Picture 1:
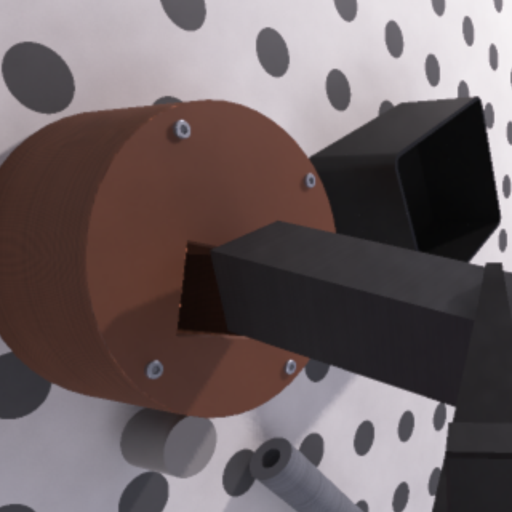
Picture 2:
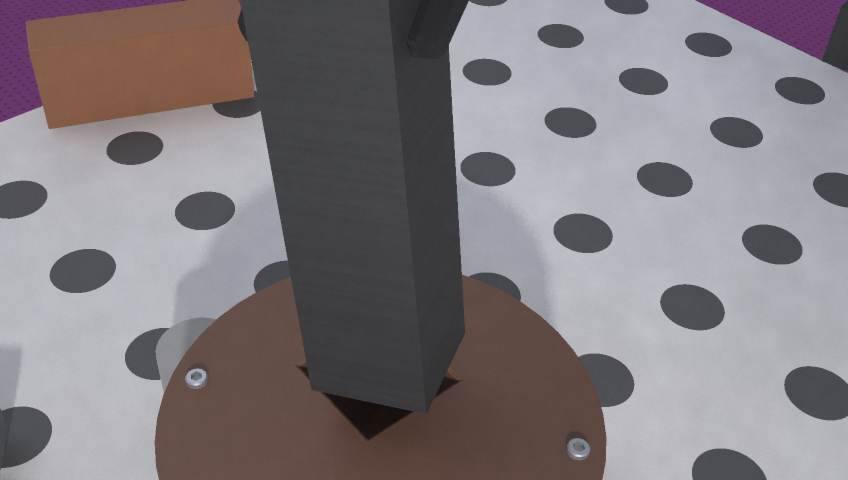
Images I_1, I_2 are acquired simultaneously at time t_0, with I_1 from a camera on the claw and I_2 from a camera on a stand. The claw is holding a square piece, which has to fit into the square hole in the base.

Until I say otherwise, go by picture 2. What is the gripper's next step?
Swing the square piece's rear end 6° right and 7° closer to the camera, pivoting on its leading end. Turn it 30° clockwise, as seen from its rear end. Shift the square piece 3 mm left and 8 mm farther from the camera. Then push it straight in.
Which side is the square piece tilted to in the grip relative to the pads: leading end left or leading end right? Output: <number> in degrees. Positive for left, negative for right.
0
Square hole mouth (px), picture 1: (220, 292)
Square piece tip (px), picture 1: (253, 274)
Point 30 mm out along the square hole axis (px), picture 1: (280, 297)
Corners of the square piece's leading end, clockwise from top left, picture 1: (209, 250), (278, 220), (290, 294), (228, 330)
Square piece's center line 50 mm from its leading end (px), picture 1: (359, 303)
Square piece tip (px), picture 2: (390, 360)
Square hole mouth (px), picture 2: (378, 371)
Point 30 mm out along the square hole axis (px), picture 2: (379, 298)
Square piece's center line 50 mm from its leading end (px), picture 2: (372, 208)
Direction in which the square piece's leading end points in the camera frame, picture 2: [0.07, 0.81, 0.58]
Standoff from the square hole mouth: 14 mm
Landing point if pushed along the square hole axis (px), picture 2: (389, 392)
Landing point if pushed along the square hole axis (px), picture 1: (227, 272)
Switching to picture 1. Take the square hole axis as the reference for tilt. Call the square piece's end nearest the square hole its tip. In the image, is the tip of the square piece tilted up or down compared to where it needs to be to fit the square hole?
up
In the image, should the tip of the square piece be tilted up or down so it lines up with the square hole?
down
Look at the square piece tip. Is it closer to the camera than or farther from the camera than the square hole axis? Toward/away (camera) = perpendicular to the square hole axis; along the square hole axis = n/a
Farther
